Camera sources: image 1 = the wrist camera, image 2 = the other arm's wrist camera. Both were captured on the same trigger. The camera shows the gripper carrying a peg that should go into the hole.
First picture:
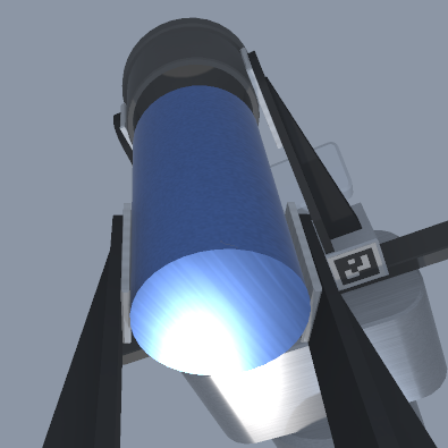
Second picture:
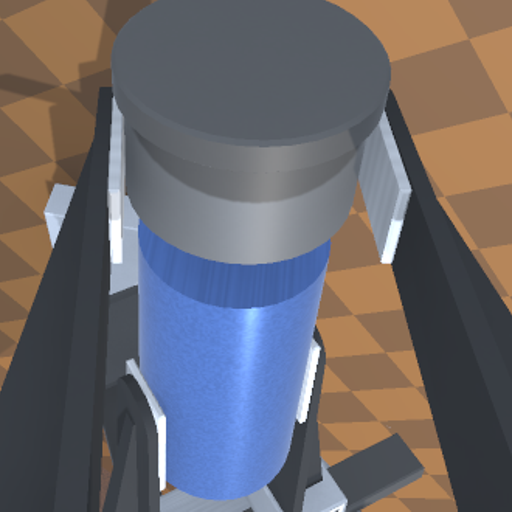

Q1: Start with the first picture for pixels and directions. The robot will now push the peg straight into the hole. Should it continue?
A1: Yes. It's lined up and straight, so guide it straight in.
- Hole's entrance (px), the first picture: (192, 122)
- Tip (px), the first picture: (195, 145)
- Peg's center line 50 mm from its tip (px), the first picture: (214, 280)
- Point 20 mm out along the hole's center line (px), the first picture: (198, 163)
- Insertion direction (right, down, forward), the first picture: [0.00, -0.65, 0.76]
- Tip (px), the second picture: (233, 231)
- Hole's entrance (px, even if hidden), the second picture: (238, 179)
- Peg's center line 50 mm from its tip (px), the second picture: (217, 400)
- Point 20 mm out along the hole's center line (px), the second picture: (230, 264)
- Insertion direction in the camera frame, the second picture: [0.00, -0.77, -0.64]
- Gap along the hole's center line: 11.7 mm
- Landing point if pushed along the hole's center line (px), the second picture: (238, 179)
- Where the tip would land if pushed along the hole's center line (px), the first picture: (192, 122)
